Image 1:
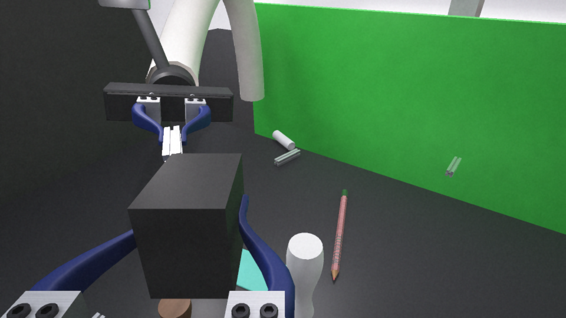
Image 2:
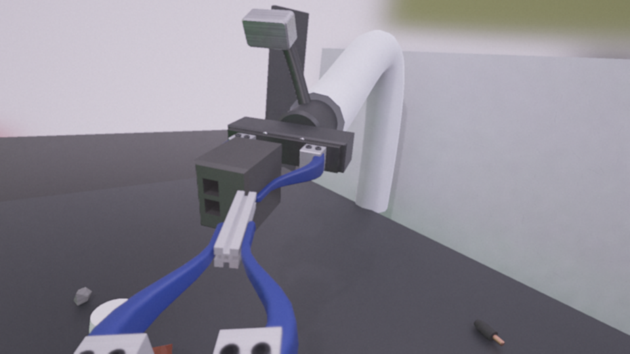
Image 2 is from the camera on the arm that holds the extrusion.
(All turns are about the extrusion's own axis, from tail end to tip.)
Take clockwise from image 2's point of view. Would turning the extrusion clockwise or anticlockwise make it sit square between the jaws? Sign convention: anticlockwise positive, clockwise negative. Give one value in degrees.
9
